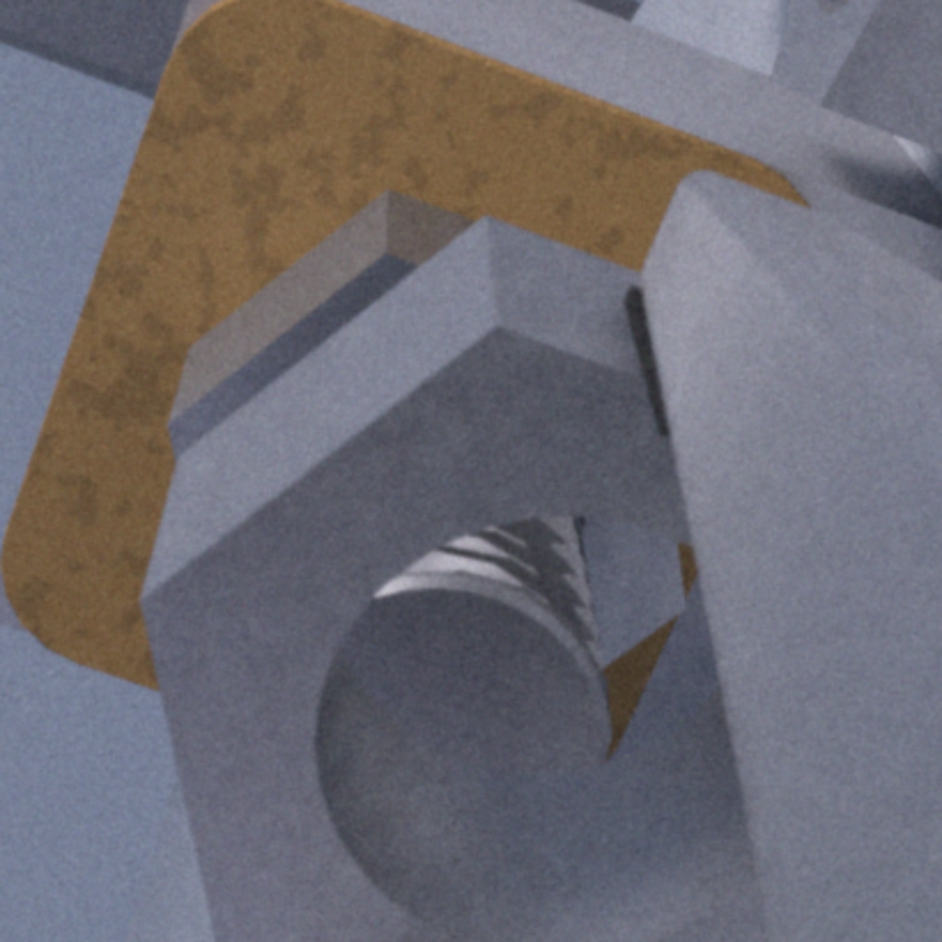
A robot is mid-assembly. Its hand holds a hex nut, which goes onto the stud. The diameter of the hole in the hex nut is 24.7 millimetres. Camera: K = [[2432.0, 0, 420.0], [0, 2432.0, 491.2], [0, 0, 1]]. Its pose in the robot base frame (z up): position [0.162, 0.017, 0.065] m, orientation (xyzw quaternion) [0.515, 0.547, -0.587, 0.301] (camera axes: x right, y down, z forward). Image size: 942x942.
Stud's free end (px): [432, 741]
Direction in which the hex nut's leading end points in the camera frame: [0.00, -0.36, 0.93]
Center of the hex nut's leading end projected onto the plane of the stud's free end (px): [533, 503]

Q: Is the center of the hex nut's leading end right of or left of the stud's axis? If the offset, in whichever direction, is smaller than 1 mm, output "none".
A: Right

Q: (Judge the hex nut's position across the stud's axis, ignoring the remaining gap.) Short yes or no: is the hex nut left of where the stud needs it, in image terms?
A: No

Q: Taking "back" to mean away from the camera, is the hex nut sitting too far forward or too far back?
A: too far forward

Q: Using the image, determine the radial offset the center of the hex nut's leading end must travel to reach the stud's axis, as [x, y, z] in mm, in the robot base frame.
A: [14.4, -10.5, -0.1]

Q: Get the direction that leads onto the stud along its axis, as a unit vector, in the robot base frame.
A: [-0.59, -0.81, 0.00]
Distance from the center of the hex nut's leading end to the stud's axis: 17.8 mm
